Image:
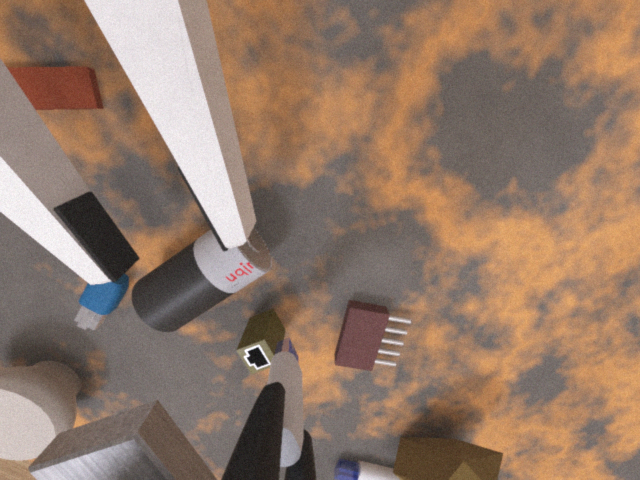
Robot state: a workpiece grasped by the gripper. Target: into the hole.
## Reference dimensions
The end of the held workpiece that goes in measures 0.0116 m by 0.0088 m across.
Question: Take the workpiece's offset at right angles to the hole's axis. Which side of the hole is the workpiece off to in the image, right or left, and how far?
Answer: Right, 14 mm
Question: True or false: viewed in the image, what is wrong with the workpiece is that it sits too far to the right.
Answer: True
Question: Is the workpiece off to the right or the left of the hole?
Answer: It's off to the right.
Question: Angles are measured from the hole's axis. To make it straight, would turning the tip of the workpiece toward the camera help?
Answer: Yes
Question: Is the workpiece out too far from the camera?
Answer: No
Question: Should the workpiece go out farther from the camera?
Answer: Yes
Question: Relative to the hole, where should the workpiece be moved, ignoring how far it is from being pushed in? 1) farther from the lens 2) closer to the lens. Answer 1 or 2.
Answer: 1
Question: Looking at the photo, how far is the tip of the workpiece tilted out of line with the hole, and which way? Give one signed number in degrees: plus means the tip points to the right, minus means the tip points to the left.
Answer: -3°
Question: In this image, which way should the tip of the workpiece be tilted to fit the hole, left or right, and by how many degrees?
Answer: Right, 3 degrees
